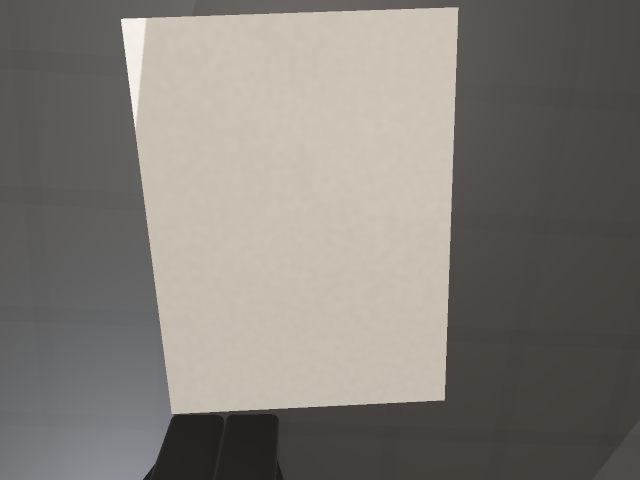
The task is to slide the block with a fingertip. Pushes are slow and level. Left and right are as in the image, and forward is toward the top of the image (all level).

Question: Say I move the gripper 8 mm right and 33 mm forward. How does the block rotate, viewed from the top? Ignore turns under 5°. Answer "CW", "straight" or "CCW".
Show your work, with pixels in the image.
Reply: The push goes from (227, 473) to (282, 257).
In the image, it goes mostly up.
The center of mass is at (300, 195). Projected to the push's height, it's at (300, 180).
The push's line passes through the center of mass.
Pushing up, through the center of mass, slides it with almost no turn.
Answer: straight
